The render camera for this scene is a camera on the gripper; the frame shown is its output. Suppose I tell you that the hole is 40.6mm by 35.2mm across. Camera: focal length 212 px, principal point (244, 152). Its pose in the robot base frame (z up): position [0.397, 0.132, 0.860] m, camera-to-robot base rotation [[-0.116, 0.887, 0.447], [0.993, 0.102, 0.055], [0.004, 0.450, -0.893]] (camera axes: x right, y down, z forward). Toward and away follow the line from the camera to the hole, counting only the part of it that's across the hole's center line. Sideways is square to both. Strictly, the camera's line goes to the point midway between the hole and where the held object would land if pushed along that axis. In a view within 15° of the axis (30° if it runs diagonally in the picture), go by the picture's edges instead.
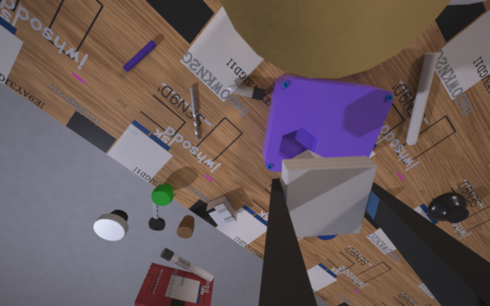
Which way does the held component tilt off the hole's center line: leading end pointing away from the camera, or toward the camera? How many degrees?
away, 1 degree
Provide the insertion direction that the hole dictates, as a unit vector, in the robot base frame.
[0.00, 0.00, -1.00]
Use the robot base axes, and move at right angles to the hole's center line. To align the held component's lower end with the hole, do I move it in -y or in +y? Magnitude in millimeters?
+y, 0.3 mm
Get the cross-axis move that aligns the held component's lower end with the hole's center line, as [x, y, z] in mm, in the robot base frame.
[-6.5, 0.3, 0.0]
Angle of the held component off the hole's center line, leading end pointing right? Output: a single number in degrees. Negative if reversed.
-3
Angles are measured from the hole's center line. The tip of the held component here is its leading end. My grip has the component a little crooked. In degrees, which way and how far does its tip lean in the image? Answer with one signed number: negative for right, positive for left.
3°
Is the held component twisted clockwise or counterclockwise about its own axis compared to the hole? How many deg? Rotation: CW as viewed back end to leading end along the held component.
counterclockwise, 8 degrees
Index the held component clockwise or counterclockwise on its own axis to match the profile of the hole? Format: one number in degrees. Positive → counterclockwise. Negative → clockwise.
-8
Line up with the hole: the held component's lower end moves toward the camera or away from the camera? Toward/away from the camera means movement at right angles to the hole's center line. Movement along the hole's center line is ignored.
toward
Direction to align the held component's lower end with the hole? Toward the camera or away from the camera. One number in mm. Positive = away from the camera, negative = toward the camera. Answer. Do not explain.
-5.0
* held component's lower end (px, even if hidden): (305, 170)
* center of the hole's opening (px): (298, 147)
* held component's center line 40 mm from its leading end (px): (323, 198)
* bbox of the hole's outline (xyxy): [279, 129, 318, 164]
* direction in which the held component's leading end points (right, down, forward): [-0.05, -0.42, 0.91]
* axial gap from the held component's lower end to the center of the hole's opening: 32.8 mm
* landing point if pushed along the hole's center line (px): (296, 153)
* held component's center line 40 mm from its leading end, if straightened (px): (320, 200)
